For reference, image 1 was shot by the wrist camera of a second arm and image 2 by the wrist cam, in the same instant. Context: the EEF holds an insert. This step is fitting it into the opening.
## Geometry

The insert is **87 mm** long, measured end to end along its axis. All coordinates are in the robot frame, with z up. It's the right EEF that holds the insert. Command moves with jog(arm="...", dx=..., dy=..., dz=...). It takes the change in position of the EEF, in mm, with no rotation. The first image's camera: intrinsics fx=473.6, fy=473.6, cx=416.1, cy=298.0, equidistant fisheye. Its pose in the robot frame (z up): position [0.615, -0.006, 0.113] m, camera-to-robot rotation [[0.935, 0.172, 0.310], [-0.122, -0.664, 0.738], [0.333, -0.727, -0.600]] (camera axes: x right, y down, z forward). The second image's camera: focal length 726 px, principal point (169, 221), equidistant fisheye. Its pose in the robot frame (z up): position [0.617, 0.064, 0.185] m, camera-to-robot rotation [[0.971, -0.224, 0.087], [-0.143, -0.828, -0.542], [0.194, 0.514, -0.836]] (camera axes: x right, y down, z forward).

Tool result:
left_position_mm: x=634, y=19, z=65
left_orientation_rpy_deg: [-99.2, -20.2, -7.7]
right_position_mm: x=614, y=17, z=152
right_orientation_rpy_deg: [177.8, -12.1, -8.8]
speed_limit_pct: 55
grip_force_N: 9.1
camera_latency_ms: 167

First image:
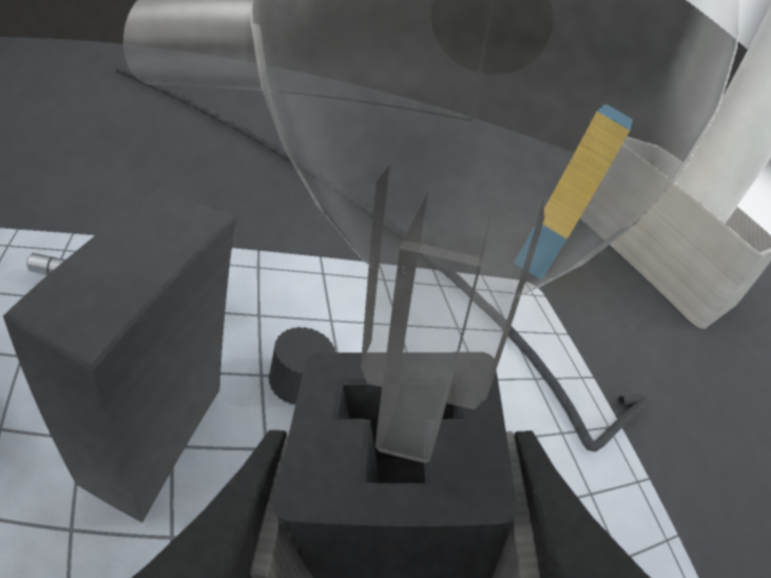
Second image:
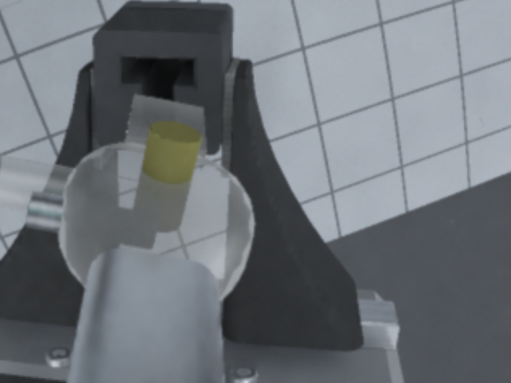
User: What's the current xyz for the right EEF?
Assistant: x=614, y=17, z=152
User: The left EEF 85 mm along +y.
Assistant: jog(arm="left", dx=0, dy=85, dz=0)
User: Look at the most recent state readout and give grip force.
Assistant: 9.1 N
